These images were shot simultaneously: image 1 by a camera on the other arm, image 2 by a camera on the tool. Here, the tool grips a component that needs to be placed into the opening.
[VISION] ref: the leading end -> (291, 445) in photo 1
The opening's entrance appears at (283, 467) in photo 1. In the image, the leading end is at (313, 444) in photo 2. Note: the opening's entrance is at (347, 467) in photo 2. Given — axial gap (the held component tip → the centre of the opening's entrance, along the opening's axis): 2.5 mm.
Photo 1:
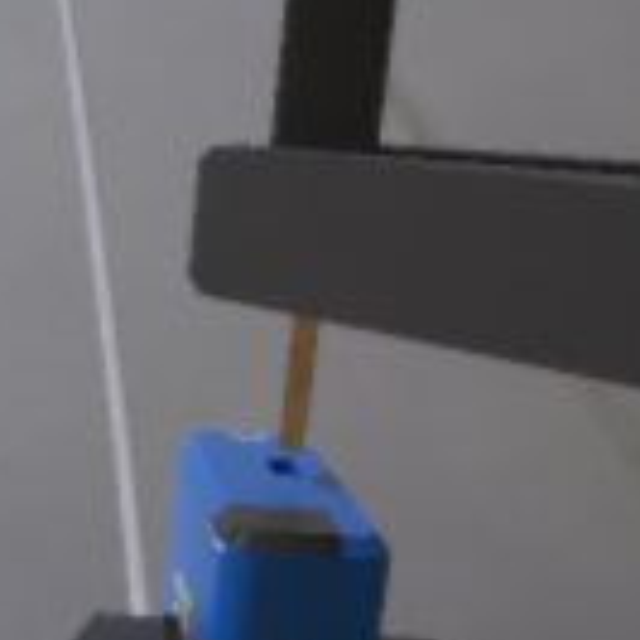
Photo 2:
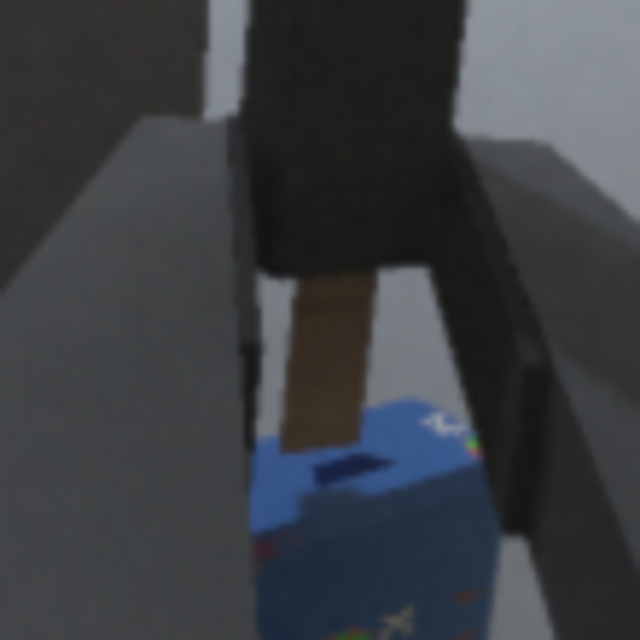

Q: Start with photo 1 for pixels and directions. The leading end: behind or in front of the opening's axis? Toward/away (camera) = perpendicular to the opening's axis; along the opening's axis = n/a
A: in front
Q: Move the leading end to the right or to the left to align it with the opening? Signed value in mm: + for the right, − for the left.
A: -0.4
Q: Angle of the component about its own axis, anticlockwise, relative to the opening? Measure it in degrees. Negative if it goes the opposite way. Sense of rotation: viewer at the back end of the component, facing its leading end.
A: -13
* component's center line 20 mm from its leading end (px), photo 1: (323, 172)
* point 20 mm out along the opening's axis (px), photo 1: (313, 203)
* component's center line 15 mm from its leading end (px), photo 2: (333, 238)
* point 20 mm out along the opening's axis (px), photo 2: (376, 195)
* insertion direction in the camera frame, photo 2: [-0.05, 0.95, 0.31]
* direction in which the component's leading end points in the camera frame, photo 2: [-0.05, 0.95, 0.31]
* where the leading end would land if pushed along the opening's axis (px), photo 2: (310, 477)
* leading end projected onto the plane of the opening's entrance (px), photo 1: (287, 477)
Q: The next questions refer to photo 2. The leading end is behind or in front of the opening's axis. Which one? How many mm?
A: 2.0 mm in front
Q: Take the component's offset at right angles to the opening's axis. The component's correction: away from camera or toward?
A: Away from the camera.
